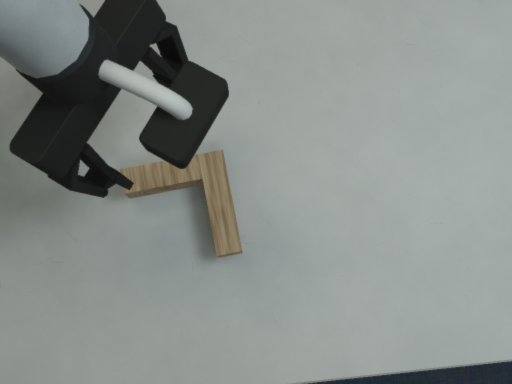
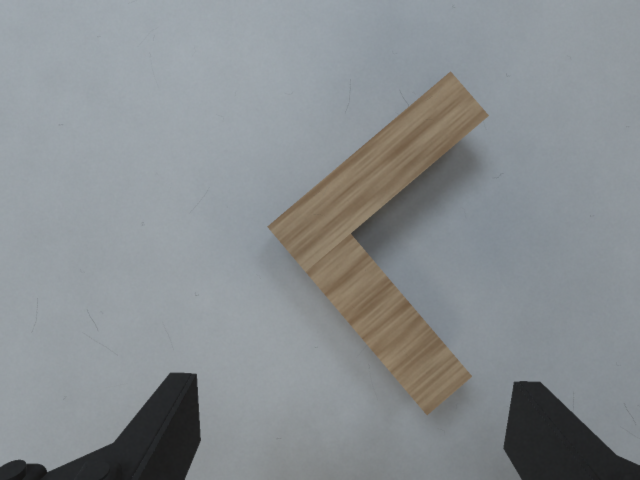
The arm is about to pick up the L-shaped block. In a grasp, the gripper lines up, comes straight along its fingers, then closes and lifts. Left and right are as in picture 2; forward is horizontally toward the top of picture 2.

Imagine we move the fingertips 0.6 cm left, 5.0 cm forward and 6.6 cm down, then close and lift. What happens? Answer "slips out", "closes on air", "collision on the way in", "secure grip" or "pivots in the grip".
secure grip

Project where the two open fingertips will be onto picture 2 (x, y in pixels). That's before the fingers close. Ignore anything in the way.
(232, 235) and (422, 240)
